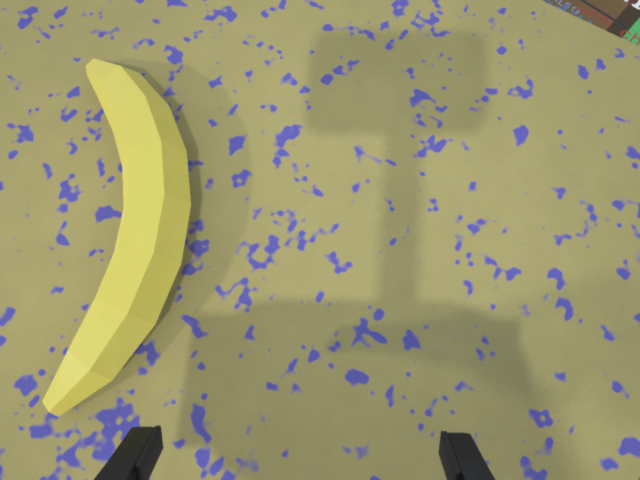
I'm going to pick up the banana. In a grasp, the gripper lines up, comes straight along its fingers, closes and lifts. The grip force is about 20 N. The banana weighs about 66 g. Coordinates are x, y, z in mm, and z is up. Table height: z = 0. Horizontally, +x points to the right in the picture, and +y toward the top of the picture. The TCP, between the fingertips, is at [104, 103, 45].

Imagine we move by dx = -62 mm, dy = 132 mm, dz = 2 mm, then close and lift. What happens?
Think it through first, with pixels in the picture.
Open fingertips: [35, 60] and [250, 62]
Their height above the table: 47 mm
Way in: clear.
Between the pads: nothing. They close 29 mm short of it.
Answer: The fingers miss it, and close on air.

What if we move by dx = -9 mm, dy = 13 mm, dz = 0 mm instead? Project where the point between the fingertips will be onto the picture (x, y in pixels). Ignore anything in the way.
[272, 391]

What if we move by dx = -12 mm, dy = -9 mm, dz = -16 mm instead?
[266, 464]
